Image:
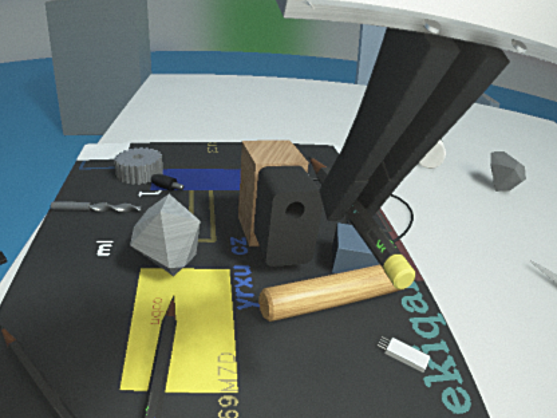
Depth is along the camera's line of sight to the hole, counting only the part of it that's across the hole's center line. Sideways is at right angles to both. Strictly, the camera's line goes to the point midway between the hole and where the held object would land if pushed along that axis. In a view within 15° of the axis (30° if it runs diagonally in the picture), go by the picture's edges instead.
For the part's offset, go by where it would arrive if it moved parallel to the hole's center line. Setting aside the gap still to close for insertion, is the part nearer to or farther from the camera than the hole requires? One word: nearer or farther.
nearer
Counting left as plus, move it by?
24.9 mm
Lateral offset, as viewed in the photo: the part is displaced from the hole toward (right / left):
Right
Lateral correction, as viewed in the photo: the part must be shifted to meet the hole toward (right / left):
Left
